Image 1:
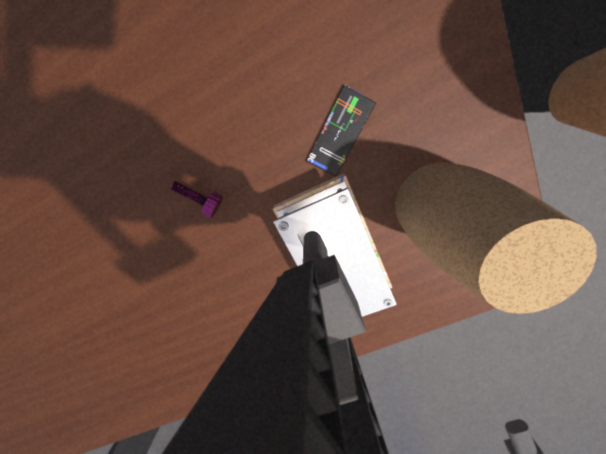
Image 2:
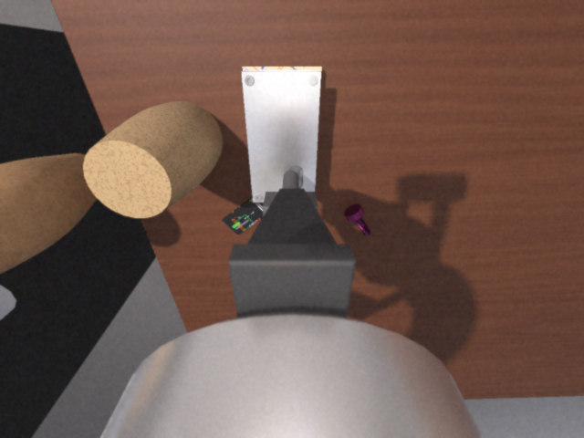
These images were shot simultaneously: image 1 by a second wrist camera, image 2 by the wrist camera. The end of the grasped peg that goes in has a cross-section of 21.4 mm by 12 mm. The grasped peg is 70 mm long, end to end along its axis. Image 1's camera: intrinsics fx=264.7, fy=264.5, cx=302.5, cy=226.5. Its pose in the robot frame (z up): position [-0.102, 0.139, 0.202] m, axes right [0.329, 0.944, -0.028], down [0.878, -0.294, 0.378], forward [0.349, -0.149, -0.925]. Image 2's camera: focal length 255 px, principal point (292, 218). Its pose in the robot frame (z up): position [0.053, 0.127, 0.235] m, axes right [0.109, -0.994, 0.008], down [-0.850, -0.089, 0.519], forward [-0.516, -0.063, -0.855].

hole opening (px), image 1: (309, 240)
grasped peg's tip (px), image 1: (315, 244)
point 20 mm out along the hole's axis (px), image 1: (309, 254)
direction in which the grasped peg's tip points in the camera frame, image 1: [0.02, -0.38, 0.92]
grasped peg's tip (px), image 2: (290, 182)
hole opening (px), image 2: (295, 177)
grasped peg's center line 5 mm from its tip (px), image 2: (290, 185)
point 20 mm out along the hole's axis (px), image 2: (296, 187)
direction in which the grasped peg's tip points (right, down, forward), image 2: [0.00, -0.51, 0.86]
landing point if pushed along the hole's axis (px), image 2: (290, 177)
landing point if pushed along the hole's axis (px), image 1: (315, 238)

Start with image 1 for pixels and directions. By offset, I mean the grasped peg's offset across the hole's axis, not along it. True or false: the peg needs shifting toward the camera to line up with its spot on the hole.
False

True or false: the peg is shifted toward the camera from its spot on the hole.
True
